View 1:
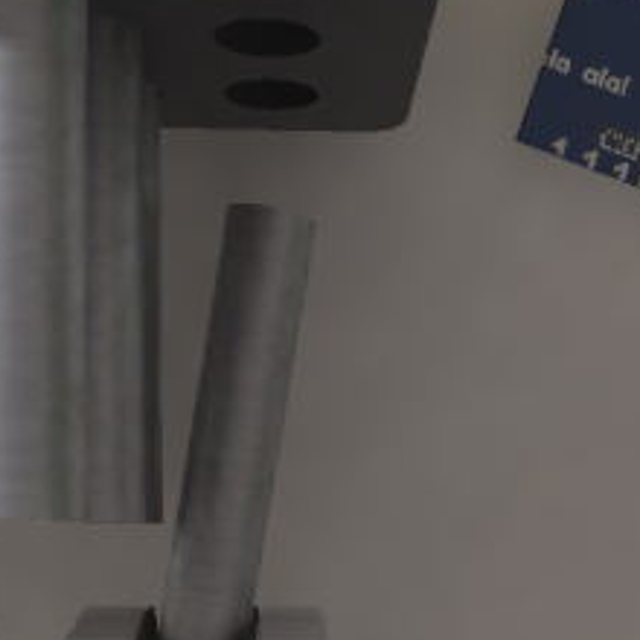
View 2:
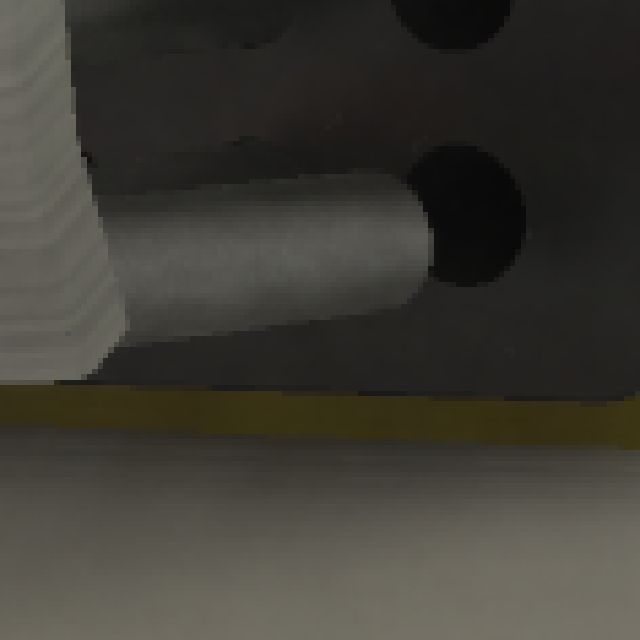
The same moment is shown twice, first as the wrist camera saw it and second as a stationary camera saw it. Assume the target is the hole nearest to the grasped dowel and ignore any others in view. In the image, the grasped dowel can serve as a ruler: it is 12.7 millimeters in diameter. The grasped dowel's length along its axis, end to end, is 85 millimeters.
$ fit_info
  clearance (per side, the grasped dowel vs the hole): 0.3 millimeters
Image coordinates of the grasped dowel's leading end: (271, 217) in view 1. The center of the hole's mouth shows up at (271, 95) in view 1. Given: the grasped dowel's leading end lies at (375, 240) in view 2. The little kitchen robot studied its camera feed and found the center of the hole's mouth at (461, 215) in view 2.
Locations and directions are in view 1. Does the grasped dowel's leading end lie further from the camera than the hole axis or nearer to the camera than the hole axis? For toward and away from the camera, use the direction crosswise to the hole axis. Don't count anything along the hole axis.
Further
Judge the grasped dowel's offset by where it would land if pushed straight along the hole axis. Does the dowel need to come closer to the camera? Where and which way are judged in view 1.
Yes.
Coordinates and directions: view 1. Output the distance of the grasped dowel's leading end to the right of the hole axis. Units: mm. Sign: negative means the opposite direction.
0.0
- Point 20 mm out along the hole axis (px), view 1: (271, 239)
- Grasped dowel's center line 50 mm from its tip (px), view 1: (214, 568)
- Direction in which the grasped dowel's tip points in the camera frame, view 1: [0.16, -0.99, -0.02]
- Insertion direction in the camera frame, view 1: [0.00, -1.00, -0.04]
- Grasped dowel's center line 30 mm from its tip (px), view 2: (157, 267)
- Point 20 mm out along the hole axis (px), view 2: (356, 235)
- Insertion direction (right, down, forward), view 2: [0.28, -0.23, 0.93]
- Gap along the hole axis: 16.7 mm
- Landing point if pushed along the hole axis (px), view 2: (462, 224)
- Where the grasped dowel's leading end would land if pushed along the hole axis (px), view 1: (271, 96)
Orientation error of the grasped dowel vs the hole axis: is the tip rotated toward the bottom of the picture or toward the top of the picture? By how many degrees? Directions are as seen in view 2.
Down, 2°
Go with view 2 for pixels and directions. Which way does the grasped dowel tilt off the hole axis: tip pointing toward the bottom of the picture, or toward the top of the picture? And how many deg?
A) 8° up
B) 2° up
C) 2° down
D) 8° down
C
